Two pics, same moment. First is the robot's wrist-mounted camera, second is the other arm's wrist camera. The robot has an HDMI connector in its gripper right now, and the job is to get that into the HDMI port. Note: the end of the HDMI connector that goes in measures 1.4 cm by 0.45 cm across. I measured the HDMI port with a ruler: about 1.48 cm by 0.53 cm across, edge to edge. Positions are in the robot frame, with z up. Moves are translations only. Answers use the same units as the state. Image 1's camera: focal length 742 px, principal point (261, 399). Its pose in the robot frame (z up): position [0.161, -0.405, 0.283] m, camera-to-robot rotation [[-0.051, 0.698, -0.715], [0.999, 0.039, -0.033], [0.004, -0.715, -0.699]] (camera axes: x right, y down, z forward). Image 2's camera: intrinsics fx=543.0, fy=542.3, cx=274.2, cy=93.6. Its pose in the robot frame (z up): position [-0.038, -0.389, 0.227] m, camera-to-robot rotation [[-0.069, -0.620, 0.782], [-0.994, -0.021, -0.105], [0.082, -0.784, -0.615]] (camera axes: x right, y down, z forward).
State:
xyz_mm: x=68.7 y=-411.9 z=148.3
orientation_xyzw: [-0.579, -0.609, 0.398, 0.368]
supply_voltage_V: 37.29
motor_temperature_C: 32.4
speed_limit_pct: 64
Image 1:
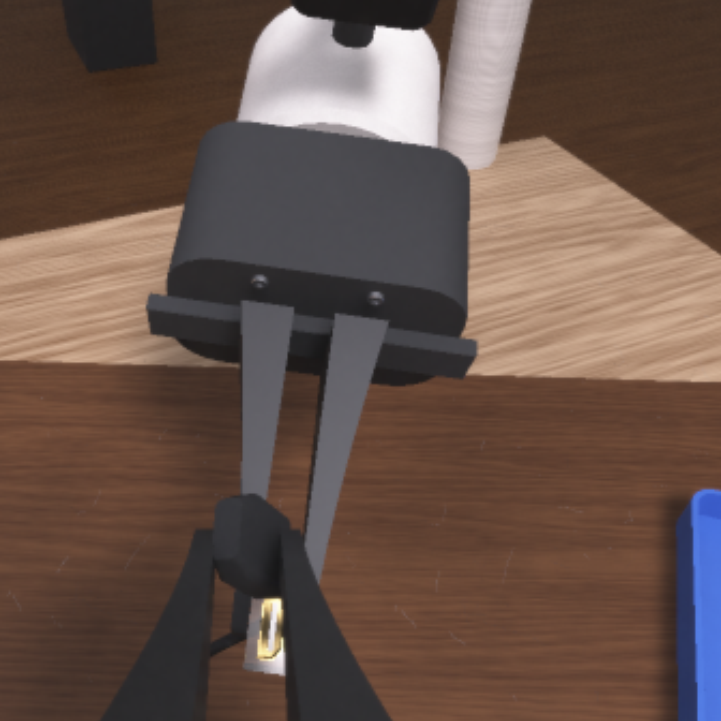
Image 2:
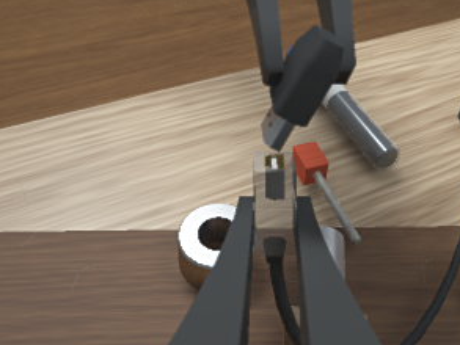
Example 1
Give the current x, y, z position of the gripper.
x=68.7 y=-411.9 z=148.3
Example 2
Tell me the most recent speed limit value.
64%
